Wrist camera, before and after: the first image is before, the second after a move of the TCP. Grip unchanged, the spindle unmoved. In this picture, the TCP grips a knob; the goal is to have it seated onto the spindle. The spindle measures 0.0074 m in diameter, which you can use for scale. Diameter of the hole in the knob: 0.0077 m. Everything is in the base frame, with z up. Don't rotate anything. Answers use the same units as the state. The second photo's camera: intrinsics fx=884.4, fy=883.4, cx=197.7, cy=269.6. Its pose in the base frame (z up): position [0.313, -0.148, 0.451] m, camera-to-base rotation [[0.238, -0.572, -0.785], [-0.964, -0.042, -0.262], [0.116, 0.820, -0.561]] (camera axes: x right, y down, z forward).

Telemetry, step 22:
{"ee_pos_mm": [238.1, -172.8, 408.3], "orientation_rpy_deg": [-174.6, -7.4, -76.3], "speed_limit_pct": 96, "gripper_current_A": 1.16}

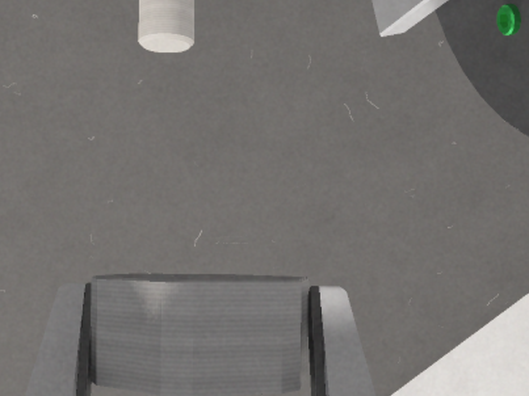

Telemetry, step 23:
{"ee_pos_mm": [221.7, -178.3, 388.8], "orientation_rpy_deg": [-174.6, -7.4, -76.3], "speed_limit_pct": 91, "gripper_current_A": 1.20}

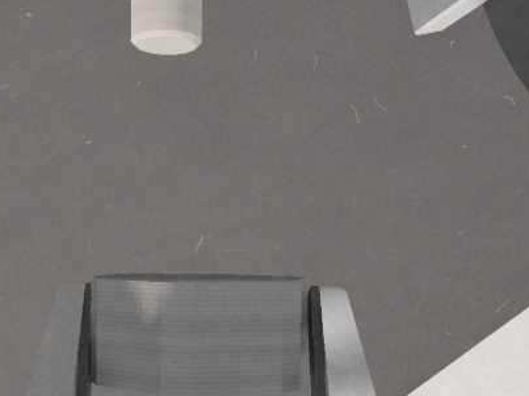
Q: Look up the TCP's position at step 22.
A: [238.1, -172.8, 408.3]

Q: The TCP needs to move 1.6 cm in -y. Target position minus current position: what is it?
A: [0.0, -16.0, 0.0]
